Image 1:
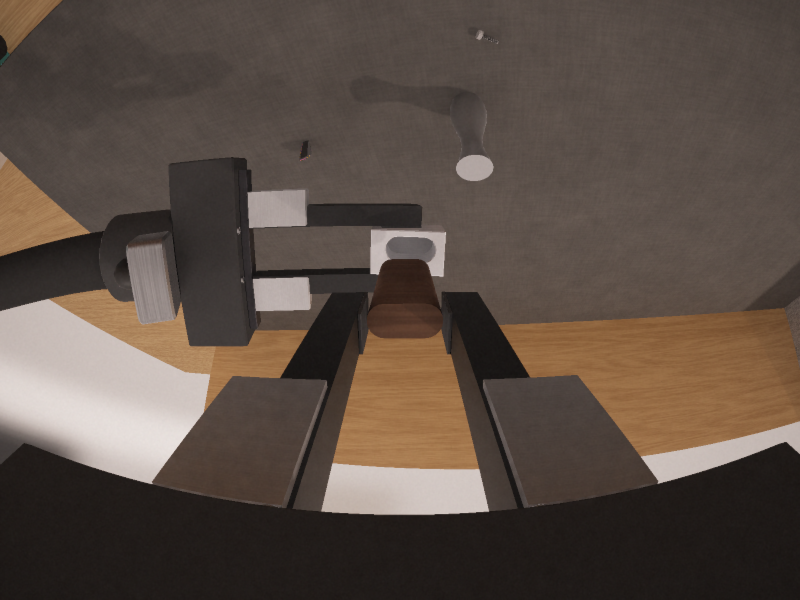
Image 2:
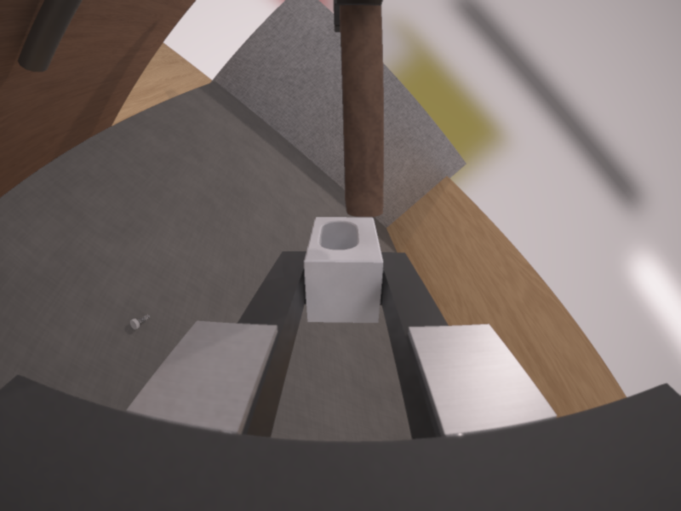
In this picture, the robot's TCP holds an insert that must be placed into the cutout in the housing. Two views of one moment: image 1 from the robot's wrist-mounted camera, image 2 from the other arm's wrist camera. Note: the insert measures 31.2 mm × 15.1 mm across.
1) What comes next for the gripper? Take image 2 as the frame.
Twist the insert 2 degrees clockwise, as seen from its rear end. Shift the insert 10.6 mm to the left and 3.2 mm further from the camera. Then guide it straight in.
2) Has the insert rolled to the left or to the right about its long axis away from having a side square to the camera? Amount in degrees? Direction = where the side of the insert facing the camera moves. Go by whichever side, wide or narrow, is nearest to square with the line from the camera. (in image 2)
right, 5 degrees
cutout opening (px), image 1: (410, 249)
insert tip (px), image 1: (404, 270)
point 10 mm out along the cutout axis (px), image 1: (410, 253)
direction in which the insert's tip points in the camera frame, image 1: [0.01, -0.30, 0.95]
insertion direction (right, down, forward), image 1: [0.01, -0.33, 0.94]
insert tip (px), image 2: (363, 205)
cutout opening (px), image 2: (338, 233)
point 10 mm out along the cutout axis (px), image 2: (338, 213)
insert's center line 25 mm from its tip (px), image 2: (362, 147)
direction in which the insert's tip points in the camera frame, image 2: [0.03, 0.89, 0.45]
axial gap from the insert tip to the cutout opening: 14.9 mm
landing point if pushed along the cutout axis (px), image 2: (362, 237)
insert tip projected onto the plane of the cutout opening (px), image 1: (404, 265)
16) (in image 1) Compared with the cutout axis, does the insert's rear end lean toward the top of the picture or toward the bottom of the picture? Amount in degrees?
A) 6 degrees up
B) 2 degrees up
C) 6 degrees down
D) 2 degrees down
B
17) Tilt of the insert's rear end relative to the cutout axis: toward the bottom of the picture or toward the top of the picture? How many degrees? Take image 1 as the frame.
up, 2 degrees
